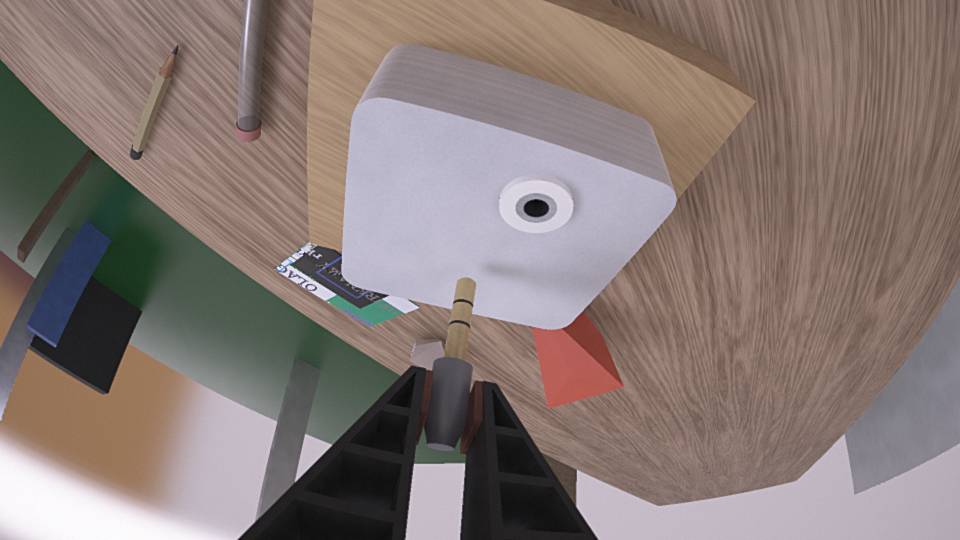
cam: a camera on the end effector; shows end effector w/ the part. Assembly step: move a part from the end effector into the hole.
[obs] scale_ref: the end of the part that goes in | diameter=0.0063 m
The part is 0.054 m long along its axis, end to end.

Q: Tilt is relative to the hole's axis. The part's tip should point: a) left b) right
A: a
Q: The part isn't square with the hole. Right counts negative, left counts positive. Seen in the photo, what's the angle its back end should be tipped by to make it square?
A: -2°
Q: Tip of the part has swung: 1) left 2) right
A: 2
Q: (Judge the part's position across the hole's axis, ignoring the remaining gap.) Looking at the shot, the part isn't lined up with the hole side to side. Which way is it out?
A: Left
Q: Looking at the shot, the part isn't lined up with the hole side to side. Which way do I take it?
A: Right
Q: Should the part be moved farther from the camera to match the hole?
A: No
